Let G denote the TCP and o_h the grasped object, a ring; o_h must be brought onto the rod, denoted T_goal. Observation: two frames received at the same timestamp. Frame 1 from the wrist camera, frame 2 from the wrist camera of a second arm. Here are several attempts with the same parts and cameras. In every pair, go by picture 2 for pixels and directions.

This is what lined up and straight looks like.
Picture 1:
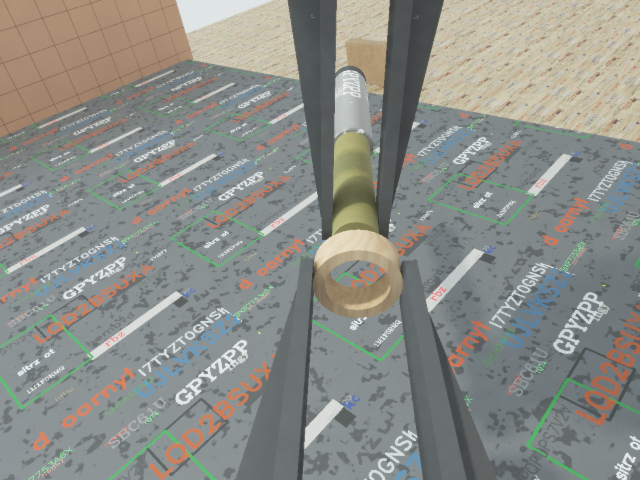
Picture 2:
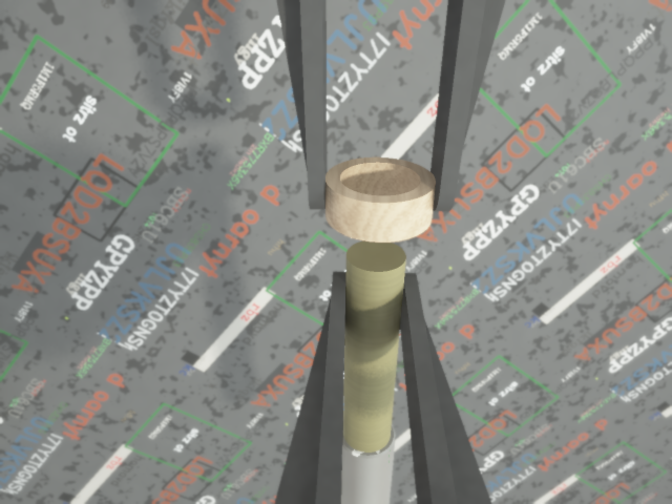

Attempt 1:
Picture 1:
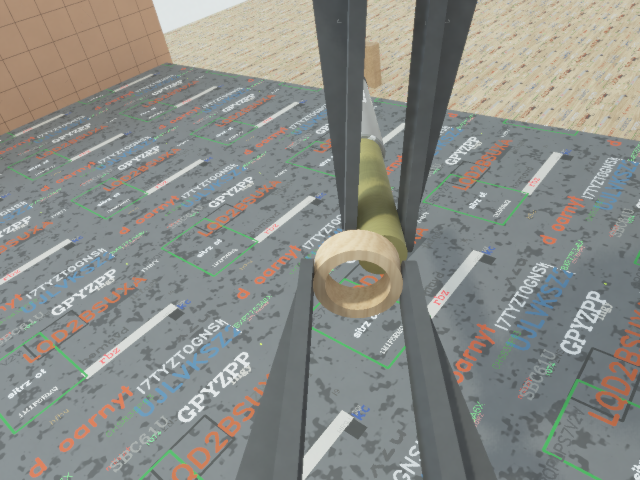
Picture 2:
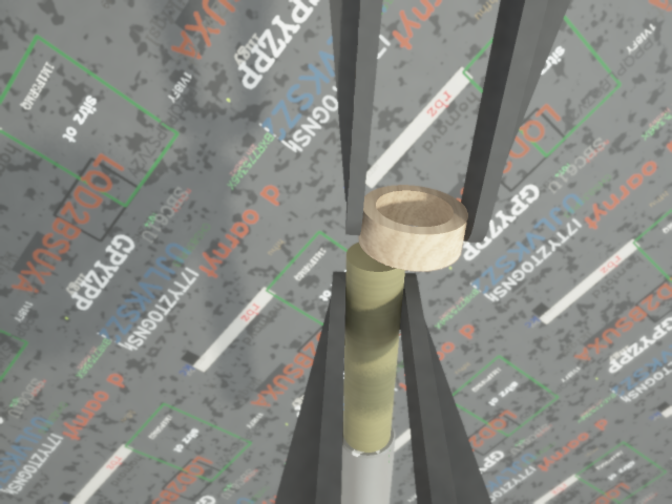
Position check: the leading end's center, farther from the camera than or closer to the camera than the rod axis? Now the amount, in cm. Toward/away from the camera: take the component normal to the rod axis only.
farther, 0.1 cm

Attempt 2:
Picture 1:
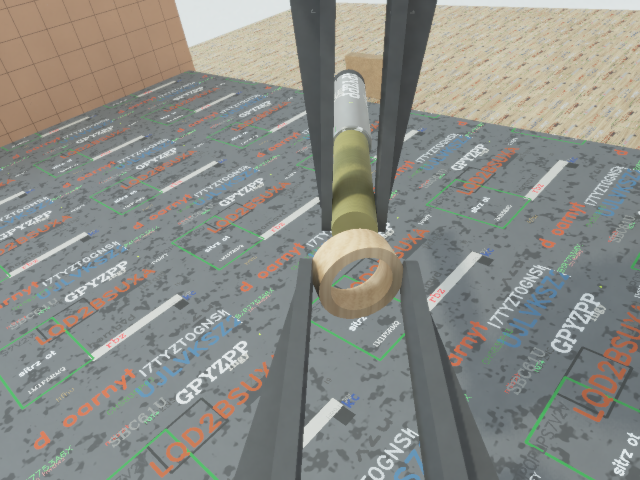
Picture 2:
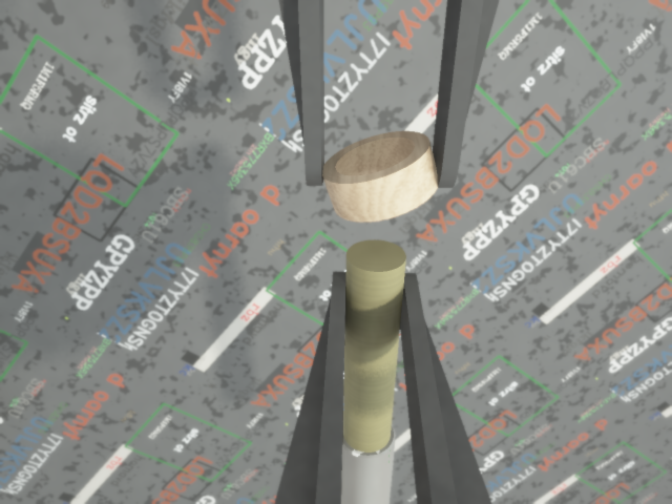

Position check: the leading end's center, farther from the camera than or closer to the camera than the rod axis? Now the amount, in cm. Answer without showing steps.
farther, 0.1 cm

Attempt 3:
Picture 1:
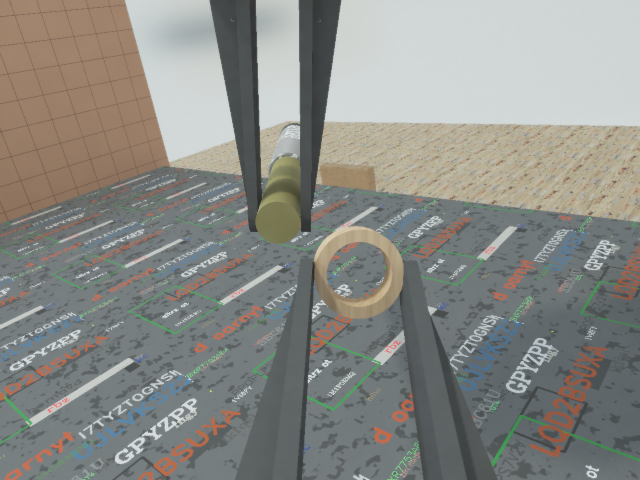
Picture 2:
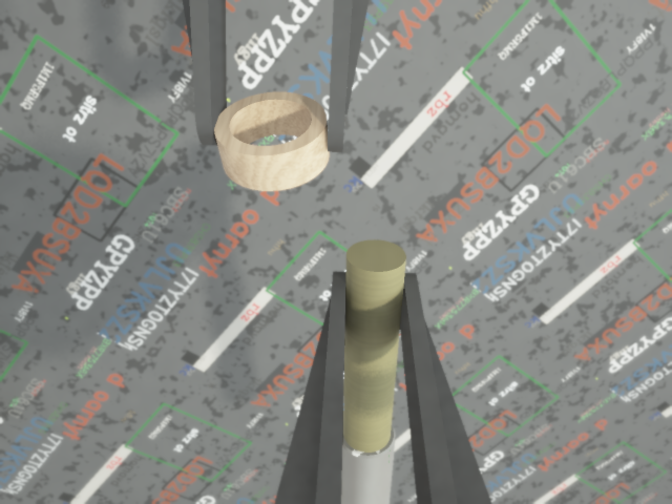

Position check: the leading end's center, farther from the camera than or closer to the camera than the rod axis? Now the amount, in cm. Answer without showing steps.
farther, 0.7 cm

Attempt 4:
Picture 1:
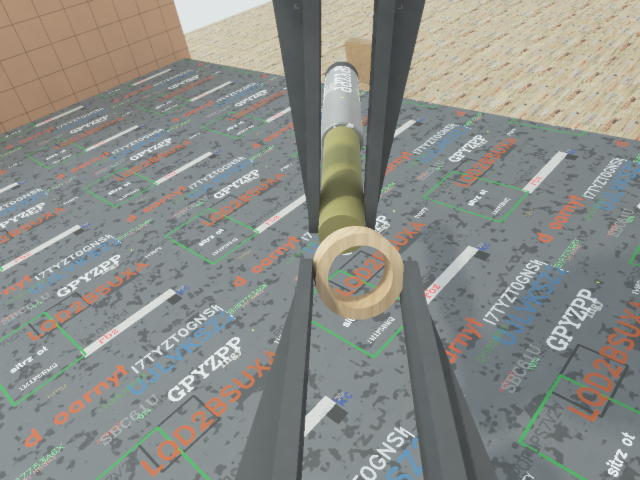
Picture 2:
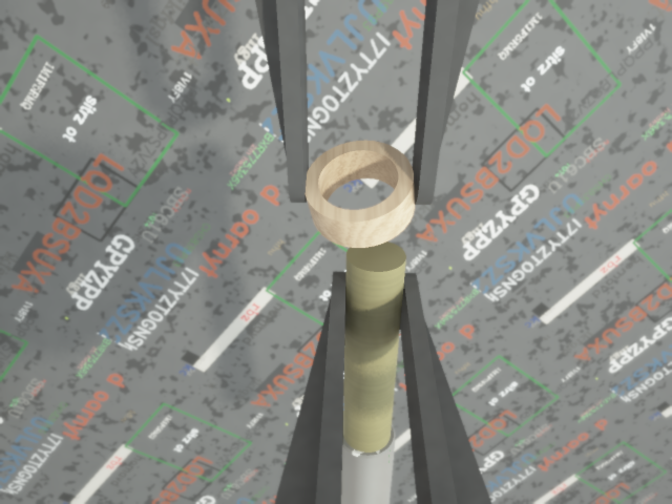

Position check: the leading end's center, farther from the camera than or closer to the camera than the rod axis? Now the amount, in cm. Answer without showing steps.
farther, 0.3 cm

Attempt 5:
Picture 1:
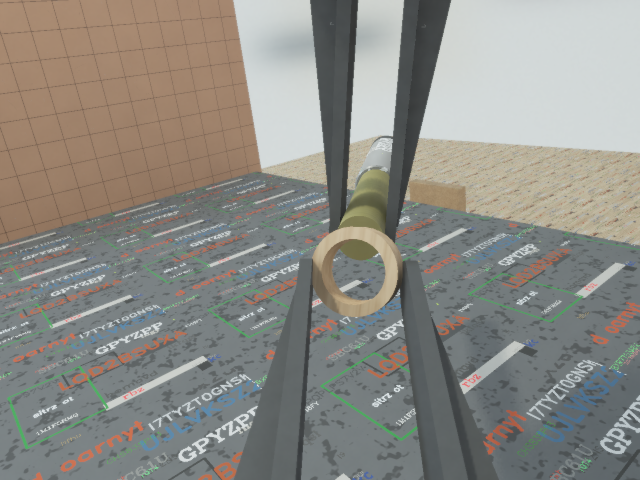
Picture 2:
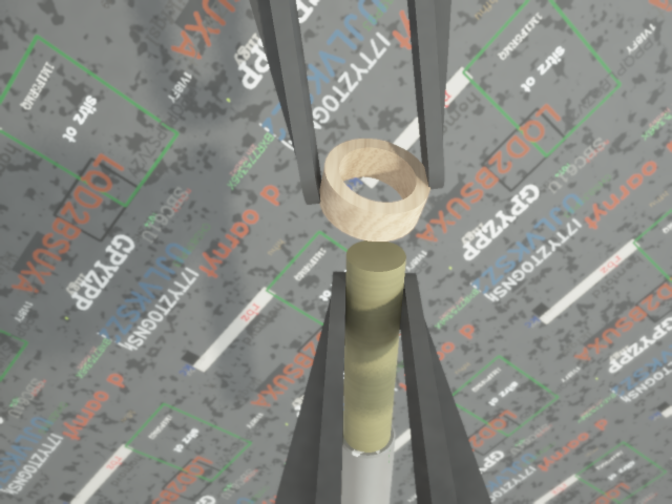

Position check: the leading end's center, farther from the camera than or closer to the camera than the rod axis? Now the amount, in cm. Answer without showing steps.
farther, 0.5 cm
